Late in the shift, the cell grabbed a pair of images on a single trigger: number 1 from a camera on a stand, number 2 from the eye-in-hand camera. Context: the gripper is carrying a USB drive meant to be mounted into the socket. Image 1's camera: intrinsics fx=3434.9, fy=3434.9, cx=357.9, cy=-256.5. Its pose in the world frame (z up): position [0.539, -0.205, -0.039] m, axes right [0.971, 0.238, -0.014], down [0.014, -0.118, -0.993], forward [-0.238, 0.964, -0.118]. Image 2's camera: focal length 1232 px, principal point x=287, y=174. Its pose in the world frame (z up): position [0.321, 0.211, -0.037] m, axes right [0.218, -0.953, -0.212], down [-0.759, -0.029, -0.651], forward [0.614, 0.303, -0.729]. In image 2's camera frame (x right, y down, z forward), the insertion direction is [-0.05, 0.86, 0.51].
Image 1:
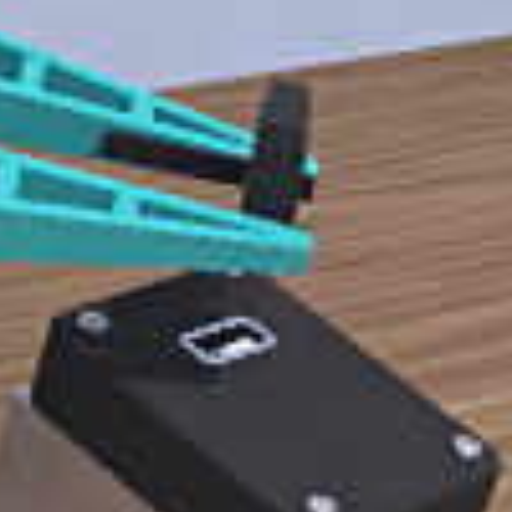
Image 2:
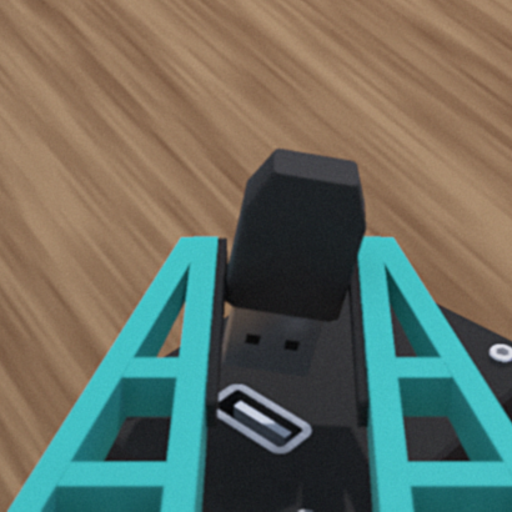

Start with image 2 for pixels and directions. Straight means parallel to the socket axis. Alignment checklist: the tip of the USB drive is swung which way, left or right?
left

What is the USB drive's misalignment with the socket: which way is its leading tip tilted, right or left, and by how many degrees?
Left, 9 degrees

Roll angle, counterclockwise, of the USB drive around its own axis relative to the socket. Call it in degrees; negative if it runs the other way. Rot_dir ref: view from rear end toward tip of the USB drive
+41

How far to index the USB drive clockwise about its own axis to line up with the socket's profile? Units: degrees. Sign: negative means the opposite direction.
+41

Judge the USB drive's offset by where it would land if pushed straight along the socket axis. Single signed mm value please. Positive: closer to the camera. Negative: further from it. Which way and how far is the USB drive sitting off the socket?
-1

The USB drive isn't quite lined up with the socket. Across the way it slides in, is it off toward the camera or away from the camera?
away

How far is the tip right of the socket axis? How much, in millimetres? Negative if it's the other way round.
+1

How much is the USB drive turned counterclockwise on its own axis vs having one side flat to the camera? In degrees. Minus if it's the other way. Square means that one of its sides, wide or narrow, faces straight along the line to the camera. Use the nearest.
+9

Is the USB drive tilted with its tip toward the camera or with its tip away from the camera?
It's tilted 6° with its tip away from the camera.

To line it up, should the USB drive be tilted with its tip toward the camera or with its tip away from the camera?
Tilt it 6° with its tip toward the camera.
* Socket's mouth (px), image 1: x=228, y=340
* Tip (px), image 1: x=251, y=287
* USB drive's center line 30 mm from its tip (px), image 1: x=285, y=124
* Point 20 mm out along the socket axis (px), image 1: x=266, y=226
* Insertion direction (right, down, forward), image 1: [-0.29, 0.89, 0.36]
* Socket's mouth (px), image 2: x=258, y=417
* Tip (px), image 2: x=264, y=360
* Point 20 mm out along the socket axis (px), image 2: x=263, y=303
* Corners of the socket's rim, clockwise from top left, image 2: x=212, y=406, x=237, y=388, x=305, y=429, x=280, y=449
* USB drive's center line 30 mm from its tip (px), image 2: x=310, y=190
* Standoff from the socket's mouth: 10 mm
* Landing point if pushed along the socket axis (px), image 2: x=262, y=415
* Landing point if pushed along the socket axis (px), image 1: x=232, y=343

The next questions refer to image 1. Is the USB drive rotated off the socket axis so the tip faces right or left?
Right

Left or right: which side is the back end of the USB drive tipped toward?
Left
